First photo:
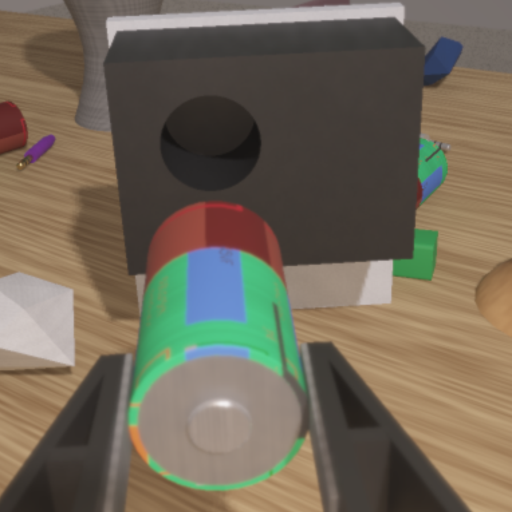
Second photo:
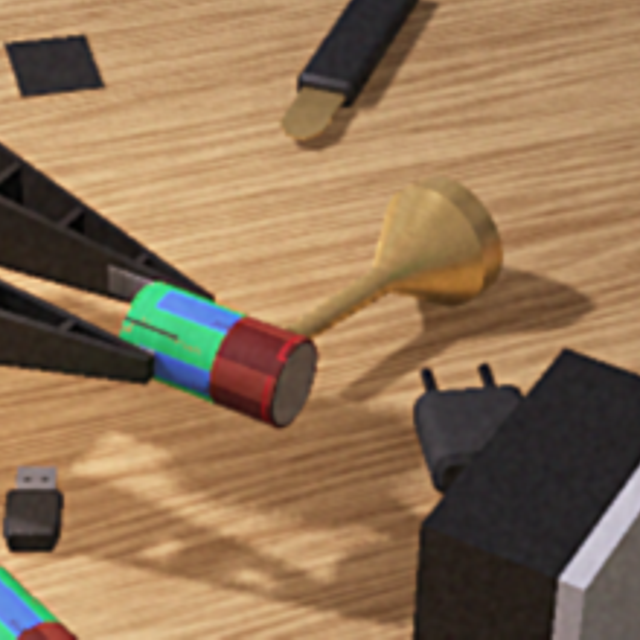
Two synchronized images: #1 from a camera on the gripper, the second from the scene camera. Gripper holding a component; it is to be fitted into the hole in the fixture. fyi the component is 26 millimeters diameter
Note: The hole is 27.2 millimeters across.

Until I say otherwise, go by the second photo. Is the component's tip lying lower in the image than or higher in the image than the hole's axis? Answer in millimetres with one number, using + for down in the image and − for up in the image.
0.0

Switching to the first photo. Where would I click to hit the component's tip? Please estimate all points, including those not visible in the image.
[214, 260]

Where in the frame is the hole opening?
[210, 144]

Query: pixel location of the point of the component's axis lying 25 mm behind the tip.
[216, 329]

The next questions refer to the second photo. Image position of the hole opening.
[515, 469]

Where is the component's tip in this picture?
[295, 384]

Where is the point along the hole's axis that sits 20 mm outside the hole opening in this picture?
[448, 443]

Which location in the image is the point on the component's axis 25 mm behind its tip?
[218, 354]

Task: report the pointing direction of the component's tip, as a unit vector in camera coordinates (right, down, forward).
[0.88, 0.26, -0.41]

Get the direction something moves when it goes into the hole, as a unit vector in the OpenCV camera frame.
[0.88, 0.26, -0.41]

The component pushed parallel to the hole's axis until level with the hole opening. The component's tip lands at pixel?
[515, 469]

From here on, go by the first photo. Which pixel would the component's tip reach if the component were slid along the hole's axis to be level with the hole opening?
[210, 144]
